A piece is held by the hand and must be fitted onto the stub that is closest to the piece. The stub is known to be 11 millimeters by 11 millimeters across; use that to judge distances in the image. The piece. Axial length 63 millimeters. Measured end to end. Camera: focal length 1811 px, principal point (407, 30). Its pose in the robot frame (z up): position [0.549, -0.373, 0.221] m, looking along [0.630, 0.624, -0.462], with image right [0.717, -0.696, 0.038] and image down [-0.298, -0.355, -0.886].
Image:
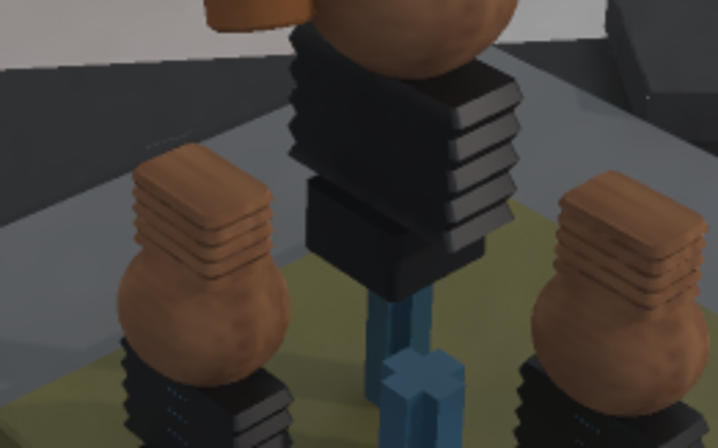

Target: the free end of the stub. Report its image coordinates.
(423, 373)
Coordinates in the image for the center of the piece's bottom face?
(395, 251)
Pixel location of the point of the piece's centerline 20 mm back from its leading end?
(400, 116)
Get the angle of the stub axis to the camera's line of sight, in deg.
52°
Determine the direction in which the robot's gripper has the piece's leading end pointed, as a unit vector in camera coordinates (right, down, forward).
[-0.04, 0.89, 0.46]
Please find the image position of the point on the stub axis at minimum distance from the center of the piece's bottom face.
(430, 246)
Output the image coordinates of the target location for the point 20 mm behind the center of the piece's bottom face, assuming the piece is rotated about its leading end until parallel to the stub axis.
(400, 116)
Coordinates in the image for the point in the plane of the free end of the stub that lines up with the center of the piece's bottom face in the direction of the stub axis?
(389, 378)
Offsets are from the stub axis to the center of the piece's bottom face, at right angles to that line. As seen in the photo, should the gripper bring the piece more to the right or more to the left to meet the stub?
It should bring it more to the right.
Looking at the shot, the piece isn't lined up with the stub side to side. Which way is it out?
Left
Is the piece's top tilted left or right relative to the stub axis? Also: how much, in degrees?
0°
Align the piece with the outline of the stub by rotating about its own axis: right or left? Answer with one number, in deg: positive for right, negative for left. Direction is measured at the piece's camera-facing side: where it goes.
0
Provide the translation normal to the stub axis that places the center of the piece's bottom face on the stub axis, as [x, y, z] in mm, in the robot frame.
[4.2, -2.2, 0.0]
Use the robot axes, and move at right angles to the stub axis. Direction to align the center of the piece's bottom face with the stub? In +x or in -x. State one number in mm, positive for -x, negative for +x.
-4.2
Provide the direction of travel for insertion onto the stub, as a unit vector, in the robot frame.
[0.00, 0.00, -1.00]
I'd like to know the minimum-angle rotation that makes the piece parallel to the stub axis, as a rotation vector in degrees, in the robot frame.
[0, 0, 0]
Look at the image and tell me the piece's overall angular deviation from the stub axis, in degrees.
0°
